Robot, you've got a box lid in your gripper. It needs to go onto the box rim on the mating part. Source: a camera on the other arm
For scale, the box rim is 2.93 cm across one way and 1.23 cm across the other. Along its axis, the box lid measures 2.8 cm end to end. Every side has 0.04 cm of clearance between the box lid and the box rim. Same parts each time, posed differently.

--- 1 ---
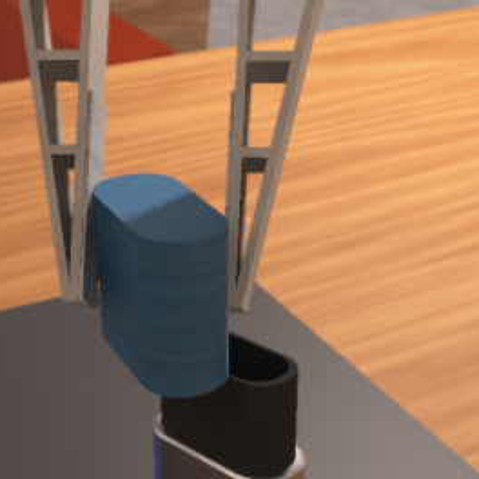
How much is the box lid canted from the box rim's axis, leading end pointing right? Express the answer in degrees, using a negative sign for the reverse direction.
0
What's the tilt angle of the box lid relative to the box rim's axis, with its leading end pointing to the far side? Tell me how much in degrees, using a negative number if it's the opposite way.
0
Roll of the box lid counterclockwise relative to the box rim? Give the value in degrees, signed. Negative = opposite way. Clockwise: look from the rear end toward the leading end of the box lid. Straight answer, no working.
-21
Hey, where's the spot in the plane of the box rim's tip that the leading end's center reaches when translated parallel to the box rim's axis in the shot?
[163, 354]
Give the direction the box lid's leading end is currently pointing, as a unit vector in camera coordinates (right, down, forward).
[0.03, 0.86, 0.51]

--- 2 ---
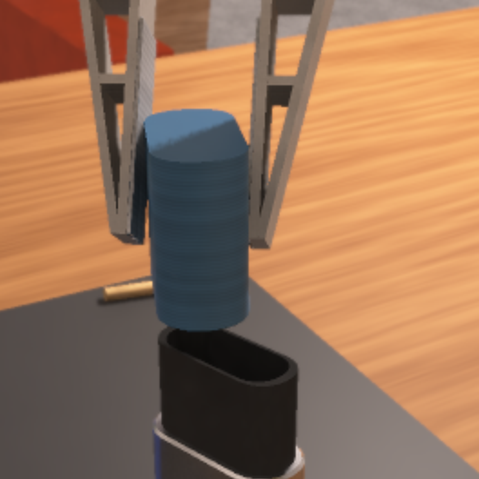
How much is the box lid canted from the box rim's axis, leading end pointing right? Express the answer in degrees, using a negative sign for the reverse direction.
0
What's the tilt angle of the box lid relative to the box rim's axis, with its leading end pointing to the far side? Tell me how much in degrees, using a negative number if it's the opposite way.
-3
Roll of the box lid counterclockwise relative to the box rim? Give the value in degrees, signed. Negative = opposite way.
-40
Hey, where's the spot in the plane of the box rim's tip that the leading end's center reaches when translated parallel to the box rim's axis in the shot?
[199, 349]
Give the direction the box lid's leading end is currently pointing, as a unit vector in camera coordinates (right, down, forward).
[0.04, 0.88, 0.47]

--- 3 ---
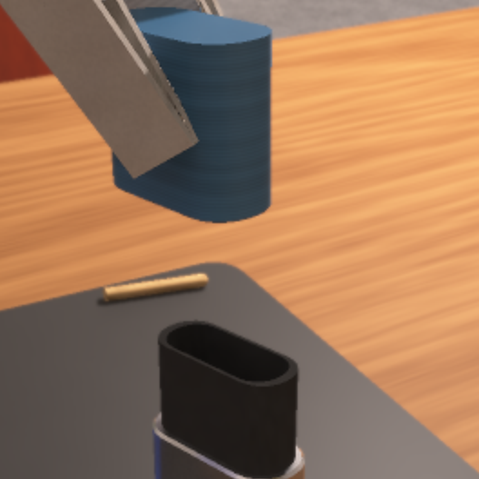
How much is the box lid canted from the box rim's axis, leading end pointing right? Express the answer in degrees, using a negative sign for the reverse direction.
1
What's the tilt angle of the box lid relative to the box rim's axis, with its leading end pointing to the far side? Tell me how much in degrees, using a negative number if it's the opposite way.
-1
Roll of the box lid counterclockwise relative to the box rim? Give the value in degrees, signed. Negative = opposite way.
-5
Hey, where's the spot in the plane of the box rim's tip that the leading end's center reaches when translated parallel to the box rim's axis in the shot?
[193, 335]
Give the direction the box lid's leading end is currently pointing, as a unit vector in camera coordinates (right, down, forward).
[0.04, 0.86, 0.50]

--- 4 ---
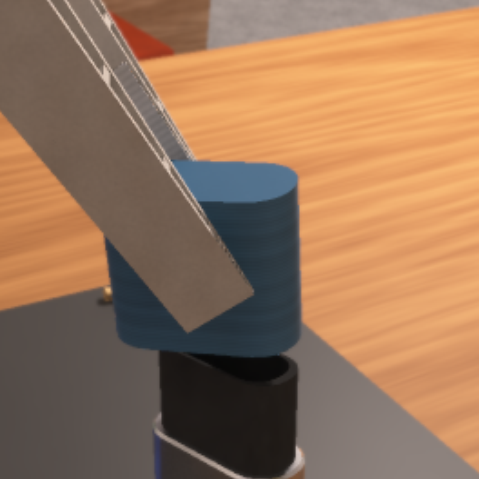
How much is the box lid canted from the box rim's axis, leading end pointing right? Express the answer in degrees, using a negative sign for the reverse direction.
3
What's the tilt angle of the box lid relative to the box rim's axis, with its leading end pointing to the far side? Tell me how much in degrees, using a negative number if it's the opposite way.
3
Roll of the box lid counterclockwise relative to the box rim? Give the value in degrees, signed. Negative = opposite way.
30
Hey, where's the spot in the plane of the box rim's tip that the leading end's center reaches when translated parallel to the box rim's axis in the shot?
[208, 360]
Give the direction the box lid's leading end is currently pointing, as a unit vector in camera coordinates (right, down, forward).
[0.09, 0.83, 0.55]

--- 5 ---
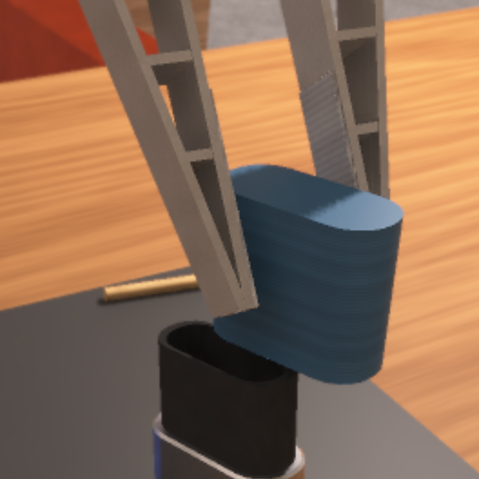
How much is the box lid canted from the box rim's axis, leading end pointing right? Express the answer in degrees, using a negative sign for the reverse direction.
-3
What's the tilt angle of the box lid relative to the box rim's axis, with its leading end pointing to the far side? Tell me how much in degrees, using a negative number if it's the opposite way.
2
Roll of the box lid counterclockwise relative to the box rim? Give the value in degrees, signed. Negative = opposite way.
5
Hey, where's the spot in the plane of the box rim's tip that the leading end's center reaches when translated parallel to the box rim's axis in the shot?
[295, 352]
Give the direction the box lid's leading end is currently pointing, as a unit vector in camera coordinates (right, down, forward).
[-0.02, 0.84, 0.54]

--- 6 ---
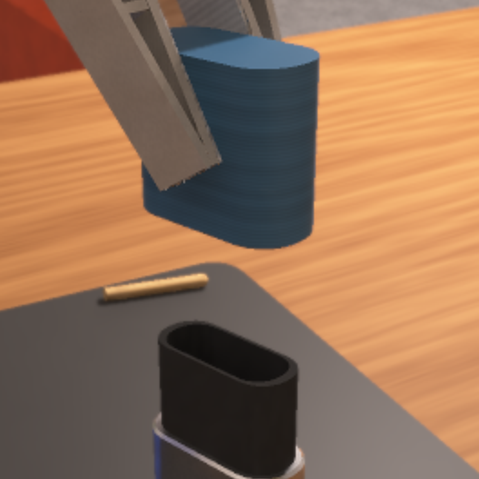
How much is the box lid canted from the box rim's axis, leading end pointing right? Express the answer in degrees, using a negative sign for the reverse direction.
0
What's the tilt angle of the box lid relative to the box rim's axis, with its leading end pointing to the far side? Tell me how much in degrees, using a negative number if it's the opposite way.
0
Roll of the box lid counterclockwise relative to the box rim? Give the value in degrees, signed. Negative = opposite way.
0
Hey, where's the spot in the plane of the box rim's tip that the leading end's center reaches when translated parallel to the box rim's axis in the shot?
[226, 351]
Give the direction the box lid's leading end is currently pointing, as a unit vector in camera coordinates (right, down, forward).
[0.03, 0.86, 0.51]

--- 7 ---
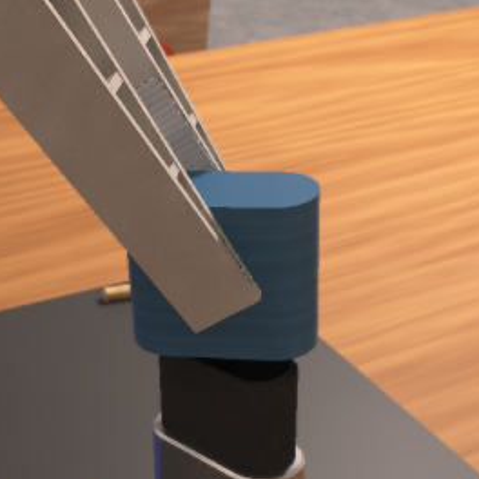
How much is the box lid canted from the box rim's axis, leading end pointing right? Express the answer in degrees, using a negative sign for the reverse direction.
2
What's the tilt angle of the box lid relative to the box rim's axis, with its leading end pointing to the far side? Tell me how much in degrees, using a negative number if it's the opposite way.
1
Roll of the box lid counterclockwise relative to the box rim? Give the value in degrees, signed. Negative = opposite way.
35
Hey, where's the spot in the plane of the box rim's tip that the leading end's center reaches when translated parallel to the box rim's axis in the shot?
[225, 350]
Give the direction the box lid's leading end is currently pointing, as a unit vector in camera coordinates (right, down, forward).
[0.06, 0.85, 0.53]

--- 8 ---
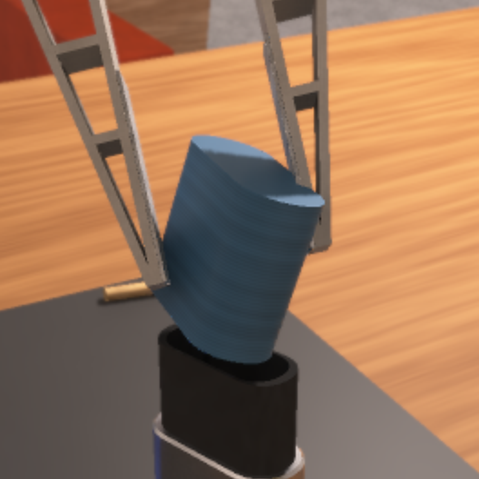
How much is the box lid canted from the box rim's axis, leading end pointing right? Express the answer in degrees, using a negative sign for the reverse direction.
-17
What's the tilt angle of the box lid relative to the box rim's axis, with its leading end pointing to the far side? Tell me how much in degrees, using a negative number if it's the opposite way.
-5
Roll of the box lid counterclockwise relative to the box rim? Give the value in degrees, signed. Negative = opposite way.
-23
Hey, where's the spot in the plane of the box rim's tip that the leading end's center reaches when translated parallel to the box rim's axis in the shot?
[208, 350]
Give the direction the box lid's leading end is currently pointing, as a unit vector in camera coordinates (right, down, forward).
[-0.27, 0.86, 0.43]
